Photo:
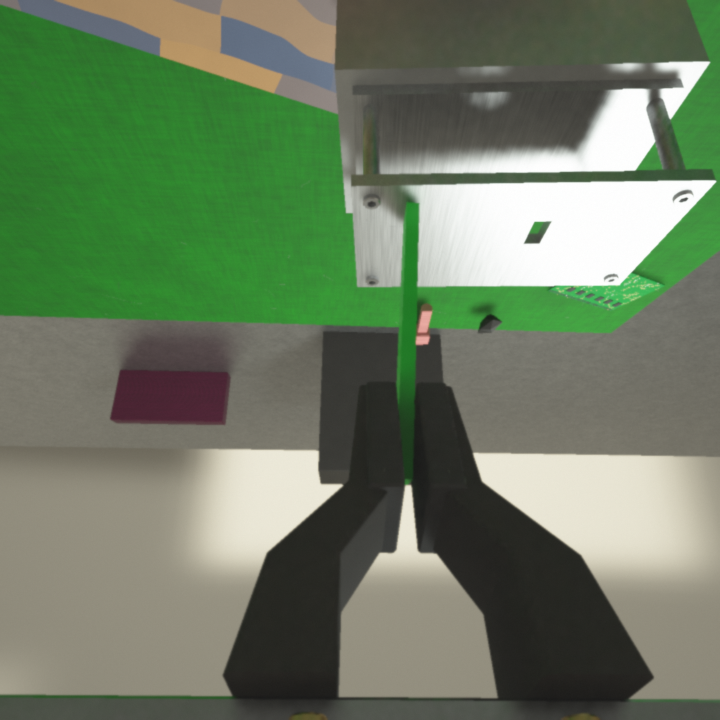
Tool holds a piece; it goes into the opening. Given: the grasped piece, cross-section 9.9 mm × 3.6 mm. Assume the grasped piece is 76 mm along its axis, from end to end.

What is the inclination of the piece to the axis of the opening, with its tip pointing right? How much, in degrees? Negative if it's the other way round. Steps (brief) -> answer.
Tip at (411, 214)
50 mm back along its center line: (405, 376)
If it were straight, that would be at (418, 377)
The difference has a component of 11.5 px left
At about 3.96 px/mm, that's 11.5 / 3.96 = 2.9 mm
Its back end leans asin(2.9 / 50) = 3° that way, so its tip points right
Answer: 3
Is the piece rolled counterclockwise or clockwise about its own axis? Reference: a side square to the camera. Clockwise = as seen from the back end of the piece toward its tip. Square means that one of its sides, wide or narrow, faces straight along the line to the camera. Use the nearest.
Clockwise
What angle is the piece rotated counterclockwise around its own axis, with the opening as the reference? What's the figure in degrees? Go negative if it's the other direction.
-3
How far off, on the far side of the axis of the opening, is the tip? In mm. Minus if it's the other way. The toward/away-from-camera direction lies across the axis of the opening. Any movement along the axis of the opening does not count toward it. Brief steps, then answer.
Tip at (411, 214), opening at (537, 233)
Gap along the axis ≈ 0.3 mm
Pushed straight in, it lands at (411, 213)
Its miss has a component of 40.6 px toward the camera
Scale that way ≈ 2.05 px/mm
Offset = 40.6 / 2.05 = 19.8 mm
Answer: -19.8
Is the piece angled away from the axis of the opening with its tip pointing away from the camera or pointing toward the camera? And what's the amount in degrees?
1° away
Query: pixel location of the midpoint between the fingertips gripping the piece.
(402, 418)
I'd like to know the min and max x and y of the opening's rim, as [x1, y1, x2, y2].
[523, 221, 551, 244]
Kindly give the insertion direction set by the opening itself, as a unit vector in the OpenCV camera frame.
[0.00, -0.93, 0.37]
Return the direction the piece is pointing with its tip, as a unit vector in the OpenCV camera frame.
[0.07, -0.93, 0.37]
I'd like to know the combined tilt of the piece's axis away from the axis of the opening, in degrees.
4
